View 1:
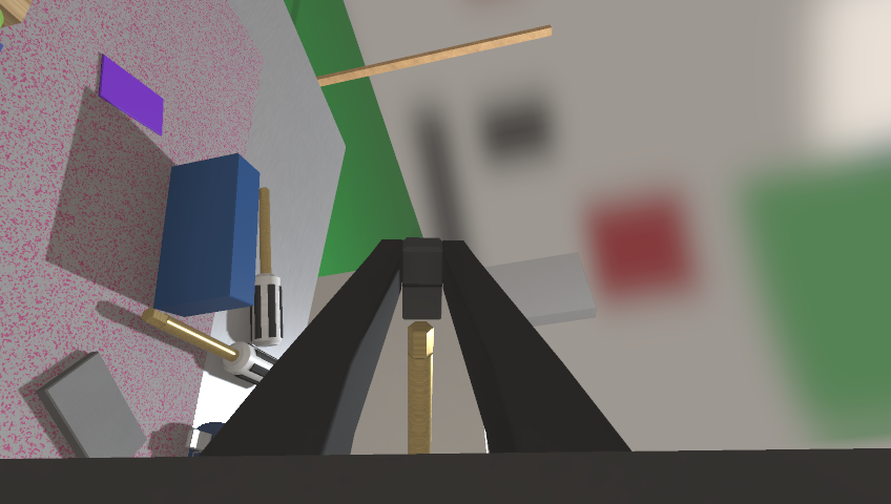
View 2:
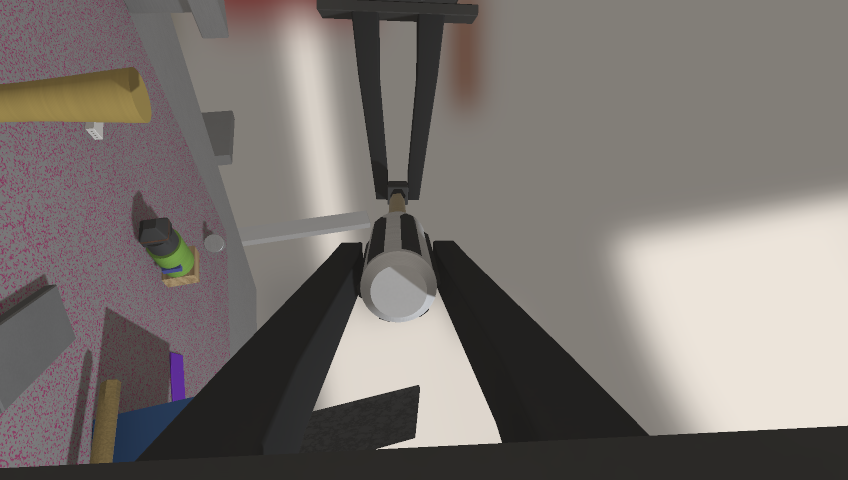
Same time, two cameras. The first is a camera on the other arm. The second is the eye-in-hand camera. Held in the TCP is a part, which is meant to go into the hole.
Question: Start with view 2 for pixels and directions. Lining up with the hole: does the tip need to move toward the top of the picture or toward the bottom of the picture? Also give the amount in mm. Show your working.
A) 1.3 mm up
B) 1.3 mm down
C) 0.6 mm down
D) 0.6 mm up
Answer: Tip at (397, 200), hole at (397, 195)
Gap along the axis ≈ 5.9 mm
Pushed straight in, it lands at (397, 198)
Its miss has a component of 2.1 px toward the bottom of the picture
Scale that way ≈ 1.67 px/mm
Offset = 2.1 / 1.67 = 1.3 mm
Final answer: A
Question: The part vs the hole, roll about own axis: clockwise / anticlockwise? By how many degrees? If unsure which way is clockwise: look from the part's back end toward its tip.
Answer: 2° anticlockwise
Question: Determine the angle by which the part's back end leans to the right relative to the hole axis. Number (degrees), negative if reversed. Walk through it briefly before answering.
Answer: Tip at (397, 200)
50 mm back along its center line: (397, 220)
If it were straight, that would be at (397, 220)
The difference has a component of 0.0 px to the left
At about 2.16 px/mm, that's 0.0 / 2.16 = 0.0 mm
Its back end leans asin(0.0 / 50) = 0° that way
Final answer: 0
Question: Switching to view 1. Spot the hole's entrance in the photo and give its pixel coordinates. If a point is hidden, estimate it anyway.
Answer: (422, 311)
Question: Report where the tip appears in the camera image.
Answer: (420, 326)
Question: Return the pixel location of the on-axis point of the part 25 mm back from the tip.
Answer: (419, 388)
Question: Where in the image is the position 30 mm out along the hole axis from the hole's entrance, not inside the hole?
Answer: (421, 388)
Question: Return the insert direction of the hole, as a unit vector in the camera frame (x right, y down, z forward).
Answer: [0.03, -0.94, -0.35]
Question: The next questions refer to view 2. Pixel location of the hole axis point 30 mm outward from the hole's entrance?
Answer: (398, 206)
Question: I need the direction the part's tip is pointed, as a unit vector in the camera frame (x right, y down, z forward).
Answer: [-0.06, -0.28, 0.96]
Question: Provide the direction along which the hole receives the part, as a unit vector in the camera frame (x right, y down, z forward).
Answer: [-0.06, -0.28, 0.96]
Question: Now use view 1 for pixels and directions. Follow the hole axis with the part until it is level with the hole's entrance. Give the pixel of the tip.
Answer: (420, 310)
